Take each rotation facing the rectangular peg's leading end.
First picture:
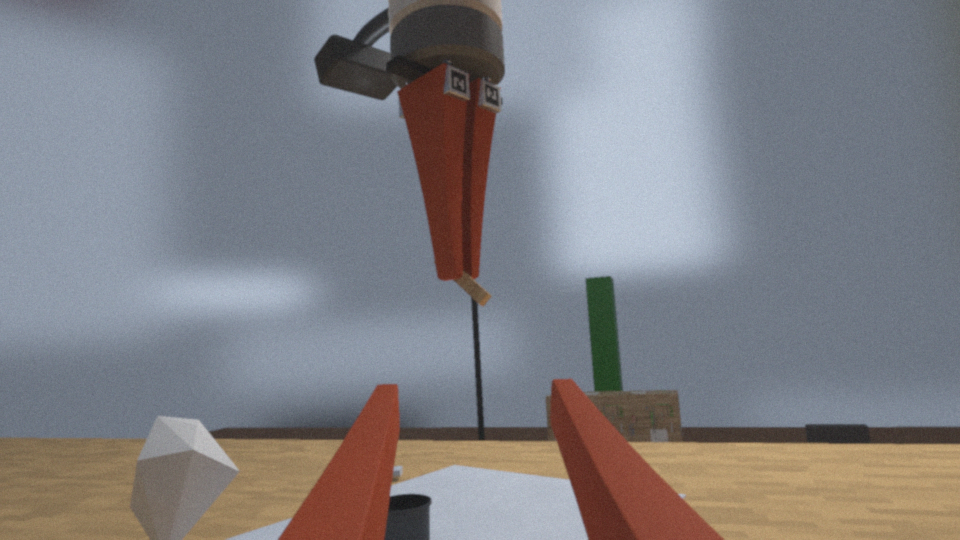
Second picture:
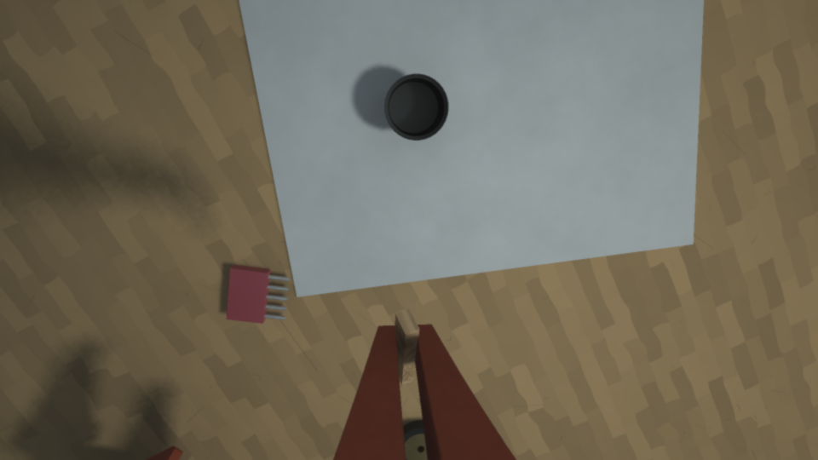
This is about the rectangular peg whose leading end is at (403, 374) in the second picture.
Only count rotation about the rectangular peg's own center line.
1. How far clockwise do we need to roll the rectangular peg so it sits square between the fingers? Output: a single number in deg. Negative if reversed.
-22

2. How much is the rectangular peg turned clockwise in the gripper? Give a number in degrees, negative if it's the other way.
22
